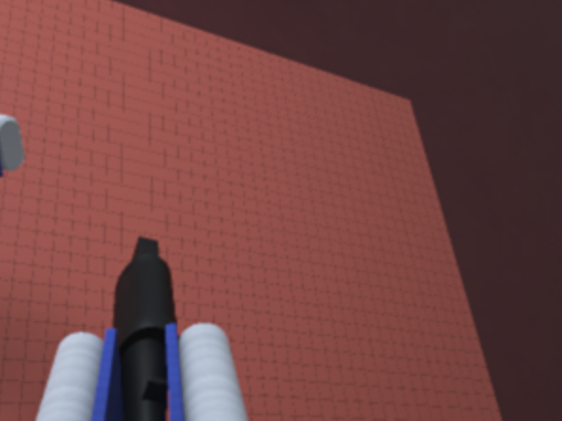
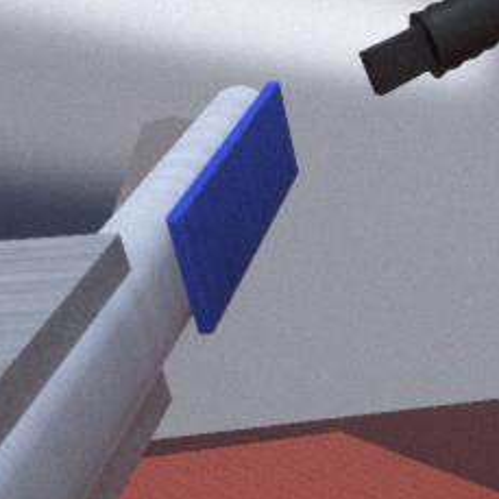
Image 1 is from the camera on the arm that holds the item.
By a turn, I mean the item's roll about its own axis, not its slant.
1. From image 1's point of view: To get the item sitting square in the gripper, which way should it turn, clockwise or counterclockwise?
counterclockwise
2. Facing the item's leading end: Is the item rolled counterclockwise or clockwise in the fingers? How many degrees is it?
21 degrees counterclockwise
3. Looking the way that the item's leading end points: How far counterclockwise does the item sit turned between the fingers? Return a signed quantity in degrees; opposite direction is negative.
-21
